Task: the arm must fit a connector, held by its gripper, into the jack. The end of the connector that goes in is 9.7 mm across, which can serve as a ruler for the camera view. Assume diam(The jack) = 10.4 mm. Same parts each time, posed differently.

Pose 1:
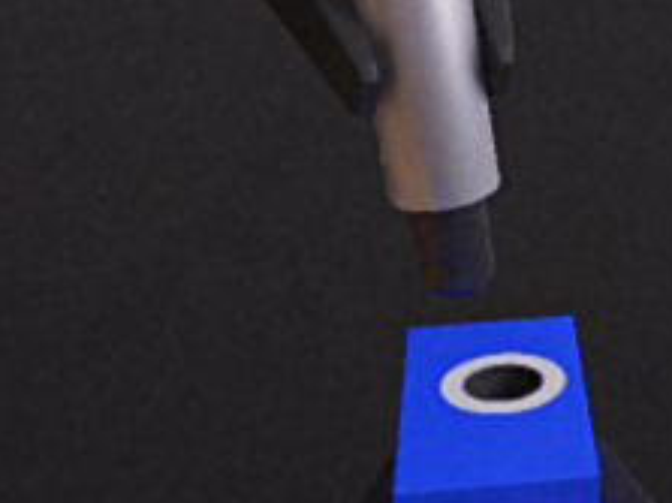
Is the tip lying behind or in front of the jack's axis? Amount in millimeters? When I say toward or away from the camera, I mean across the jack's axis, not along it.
13 mm behind
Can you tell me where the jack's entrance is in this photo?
[503, 382]
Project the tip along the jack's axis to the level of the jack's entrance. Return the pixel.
[464, 339]

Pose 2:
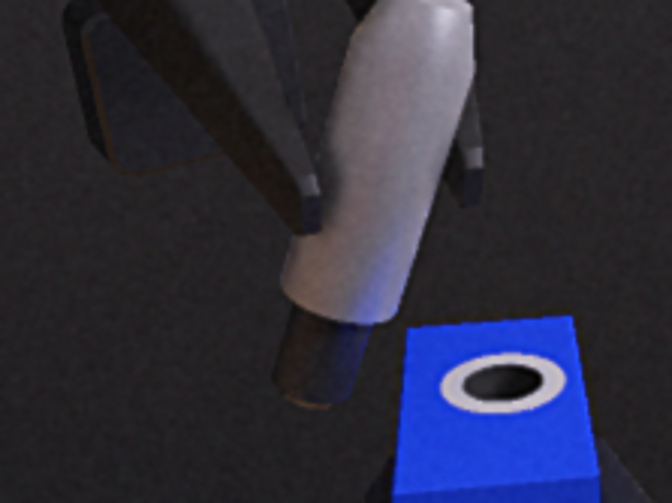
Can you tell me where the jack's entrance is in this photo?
[503, 382]
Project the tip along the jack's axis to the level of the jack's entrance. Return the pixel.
[309, 403]

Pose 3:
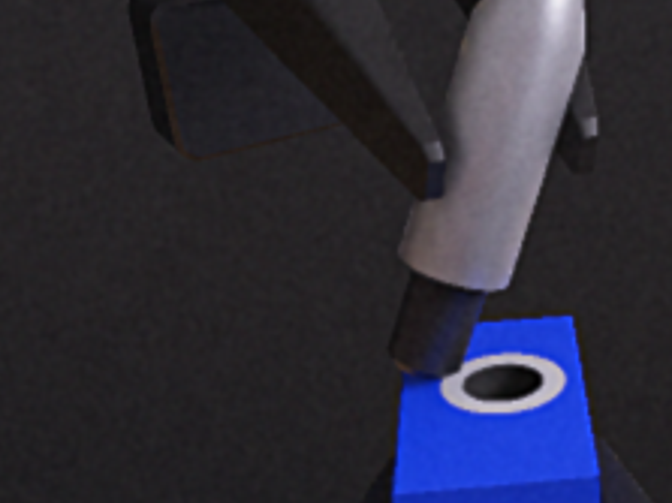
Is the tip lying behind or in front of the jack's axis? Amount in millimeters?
3 mm behind
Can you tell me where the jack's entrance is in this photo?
[503, 382]
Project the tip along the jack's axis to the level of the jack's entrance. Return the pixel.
[422, 378]
